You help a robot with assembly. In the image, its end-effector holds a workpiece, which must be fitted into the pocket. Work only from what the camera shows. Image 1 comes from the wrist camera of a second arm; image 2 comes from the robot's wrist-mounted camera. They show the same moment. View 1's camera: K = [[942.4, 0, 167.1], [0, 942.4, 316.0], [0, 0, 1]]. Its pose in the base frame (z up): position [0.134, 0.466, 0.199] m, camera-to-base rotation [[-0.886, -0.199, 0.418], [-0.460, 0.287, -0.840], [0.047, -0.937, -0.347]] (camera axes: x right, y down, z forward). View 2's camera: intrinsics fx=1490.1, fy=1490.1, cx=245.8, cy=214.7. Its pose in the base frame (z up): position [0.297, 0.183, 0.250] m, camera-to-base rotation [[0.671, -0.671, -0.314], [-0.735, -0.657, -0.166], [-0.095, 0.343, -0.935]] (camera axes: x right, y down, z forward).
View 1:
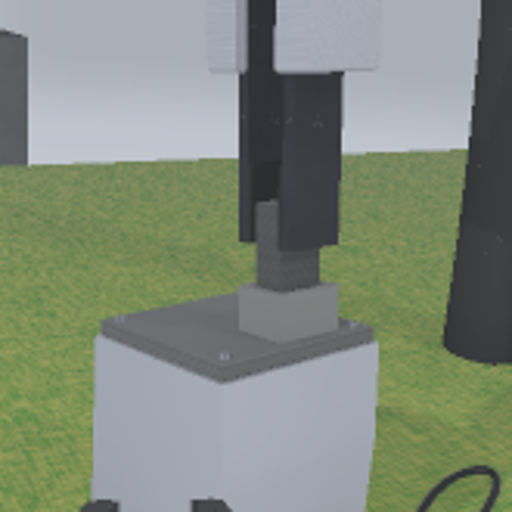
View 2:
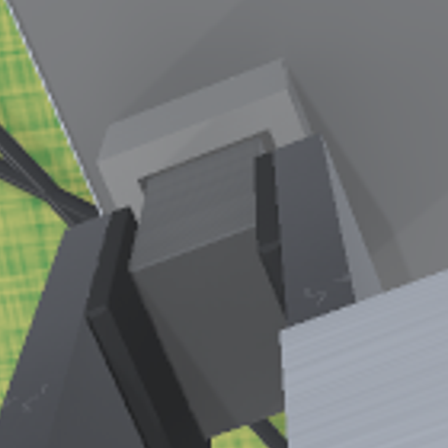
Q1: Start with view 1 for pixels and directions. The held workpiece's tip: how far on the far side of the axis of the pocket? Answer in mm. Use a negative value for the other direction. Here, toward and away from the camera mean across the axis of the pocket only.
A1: -0.6
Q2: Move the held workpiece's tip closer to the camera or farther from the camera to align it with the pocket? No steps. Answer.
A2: farther
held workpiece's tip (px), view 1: (287, 284)
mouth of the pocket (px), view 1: (288, 285)
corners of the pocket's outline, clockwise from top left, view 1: (252, 285), (294, 276), (325, 284), (282, 293)
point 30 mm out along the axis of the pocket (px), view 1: (290, 203)
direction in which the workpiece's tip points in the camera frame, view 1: [0.02, 0.96, 0.27]
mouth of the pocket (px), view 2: (237, 238)
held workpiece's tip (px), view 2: (234, 232)
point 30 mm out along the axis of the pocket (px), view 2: (237, 340)
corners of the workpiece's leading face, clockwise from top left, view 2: (148, 178), (259, 136), (319, 284), (211, 324)
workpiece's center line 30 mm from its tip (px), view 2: (232, 332)
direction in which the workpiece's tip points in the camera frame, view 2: [0.00, -0.31, 0.95]
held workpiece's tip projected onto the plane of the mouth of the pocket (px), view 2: (234, 231)
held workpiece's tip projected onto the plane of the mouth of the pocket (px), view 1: (287, 285)
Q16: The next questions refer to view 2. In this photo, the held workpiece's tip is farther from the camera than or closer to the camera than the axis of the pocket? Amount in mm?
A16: closer, 0.8 mm
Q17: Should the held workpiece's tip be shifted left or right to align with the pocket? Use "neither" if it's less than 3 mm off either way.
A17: neither
